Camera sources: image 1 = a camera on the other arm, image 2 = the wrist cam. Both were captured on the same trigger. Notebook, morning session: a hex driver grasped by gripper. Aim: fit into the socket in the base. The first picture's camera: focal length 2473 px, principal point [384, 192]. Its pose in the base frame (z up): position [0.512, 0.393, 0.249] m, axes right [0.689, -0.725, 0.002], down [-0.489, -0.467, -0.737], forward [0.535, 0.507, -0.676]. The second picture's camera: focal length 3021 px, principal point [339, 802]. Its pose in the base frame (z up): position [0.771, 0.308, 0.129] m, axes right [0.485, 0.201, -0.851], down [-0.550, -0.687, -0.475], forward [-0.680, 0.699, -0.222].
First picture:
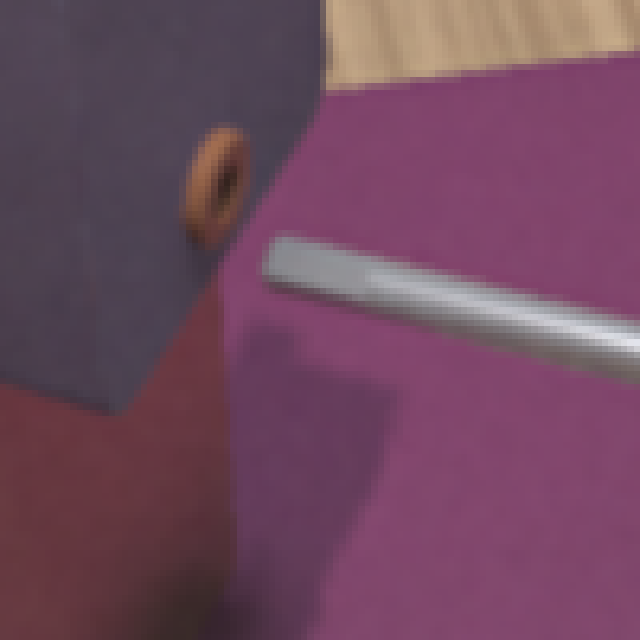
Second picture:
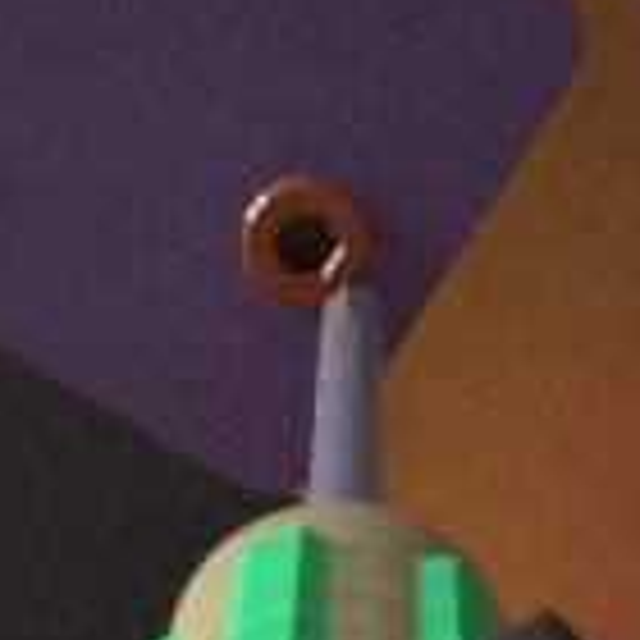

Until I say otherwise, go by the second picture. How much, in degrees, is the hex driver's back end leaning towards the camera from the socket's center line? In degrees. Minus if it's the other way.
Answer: 2

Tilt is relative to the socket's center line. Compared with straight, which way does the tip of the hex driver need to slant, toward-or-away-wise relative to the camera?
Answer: Toward the camera

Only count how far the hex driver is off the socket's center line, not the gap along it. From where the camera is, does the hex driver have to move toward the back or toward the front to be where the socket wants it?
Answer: front

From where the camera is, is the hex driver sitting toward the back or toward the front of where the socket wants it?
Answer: back

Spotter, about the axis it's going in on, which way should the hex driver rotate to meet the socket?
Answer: Counterclockwise

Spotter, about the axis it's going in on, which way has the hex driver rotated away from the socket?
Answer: Clockwise
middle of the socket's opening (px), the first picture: [227, 191]
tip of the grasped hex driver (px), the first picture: [271, 262]
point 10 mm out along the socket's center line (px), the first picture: [329, 219]
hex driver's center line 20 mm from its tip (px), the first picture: [478, 314]
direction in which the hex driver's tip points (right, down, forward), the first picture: [-0.94, -0.22, 0.27]
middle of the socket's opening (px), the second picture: [306, 245]
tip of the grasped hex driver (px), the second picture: [353, 312]
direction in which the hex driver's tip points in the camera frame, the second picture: [0.01, -0.41, 0.91]
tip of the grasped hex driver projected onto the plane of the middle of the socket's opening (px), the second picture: [354, 296]
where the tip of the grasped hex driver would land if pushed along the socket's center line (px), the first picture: [223, 248]
